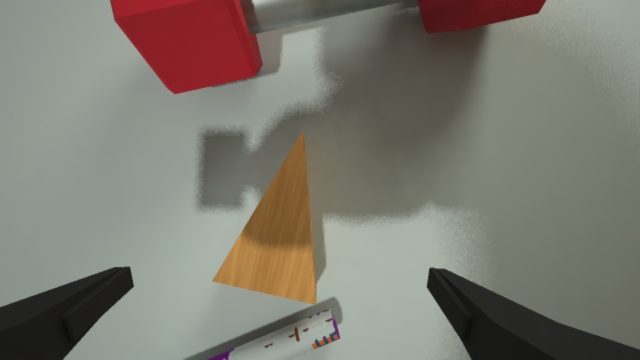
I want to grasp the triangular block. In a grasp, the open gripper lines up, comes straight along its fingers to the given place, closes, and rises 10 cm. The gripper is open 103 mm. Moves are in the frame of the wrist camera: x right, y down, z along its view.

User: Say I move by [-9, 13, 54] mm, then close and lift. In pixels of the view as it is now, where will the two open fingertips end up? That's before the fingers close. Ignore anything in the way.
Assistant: [190, 262] and [370, 262]

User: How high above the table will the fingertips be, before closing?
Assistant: 8 mm

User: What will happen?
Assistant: It's held firmly, and lifts cleanly.

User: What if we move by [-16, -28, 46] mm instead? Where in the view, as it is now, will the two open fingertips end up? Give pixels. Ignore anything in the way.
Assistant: [169, 189] and [360, 191]

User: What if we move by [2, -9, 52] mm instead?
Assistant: [207, 223] and [390, 224]

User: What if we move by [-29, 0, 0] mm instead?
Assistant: [48, 275] and [344, 276]

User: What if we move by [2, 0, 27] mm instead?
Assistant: [183, 252] and [406, 253]
